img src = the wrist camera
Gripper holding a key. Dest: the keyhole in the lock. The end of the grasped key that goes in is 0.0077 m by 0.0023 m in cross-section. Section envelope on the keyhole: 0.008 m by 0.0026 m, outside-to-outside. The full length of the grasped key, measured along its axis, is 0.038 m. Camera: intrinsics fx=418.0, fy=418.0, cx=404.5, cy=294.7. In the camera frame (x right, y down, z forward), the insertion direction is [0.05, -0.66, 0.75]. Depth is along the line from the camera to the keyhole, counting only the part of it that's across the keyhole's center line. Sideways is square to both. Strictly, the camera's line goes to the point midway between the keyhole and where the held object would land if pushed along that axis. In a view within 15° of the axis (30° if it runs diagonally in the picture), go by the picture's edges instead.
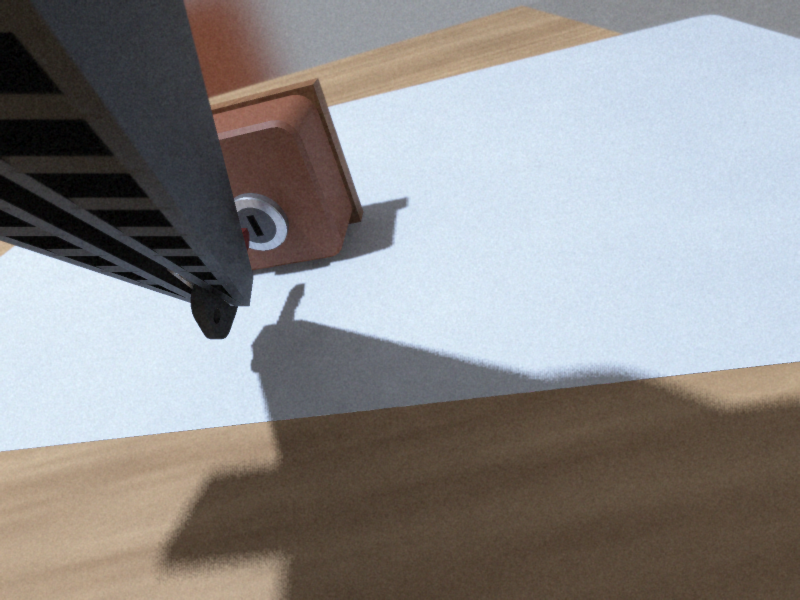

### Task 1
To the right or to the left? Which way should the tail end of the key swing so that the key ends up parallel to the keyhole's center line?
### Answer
Left
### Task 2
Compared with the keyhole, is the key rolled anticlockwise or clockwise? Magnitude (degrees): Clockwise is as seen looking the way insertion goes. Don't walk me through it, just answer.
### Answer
13° clockwise
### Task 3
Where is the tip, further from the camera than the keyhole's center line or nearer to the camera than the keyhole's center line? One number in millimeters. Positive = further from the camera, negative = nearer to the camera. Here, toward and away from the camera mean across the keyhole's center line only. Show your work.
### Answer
Tip at (244, 230), keyhole at (255, 225)
Gap along the axis ≈ 7.8 mm
Pushed straight in, it lands at (252, 217)
Its miss has a component of 5.8 px nearer to the camera
Scale that way ≈ 2.4 px/mm
Offset = 5.8 / 2.4 = 2.4 mm
=> -2.4
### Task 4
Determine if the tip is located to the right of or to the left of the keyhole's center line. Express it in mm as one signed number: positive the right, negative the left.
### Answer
-2.1
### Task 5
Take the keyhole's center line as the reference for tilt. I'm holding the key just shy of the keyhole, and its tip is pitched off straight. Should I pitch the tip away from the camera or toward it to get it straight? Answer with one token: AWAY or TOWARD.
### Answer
AWAY
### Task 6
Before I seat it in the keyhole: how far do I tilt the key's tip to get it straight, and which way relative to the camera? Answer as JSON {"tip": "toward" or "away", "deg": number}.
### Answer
{"tip": "away", "deg": 4}
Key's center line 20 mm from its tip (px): (226, 276)
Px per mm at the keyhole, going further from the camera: 2.4
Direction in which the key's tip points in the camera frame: [0.00, -0.75, 0.67]
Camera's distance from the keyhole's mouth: 14.8 cm
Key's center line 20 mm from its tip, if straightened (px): (220, 270)
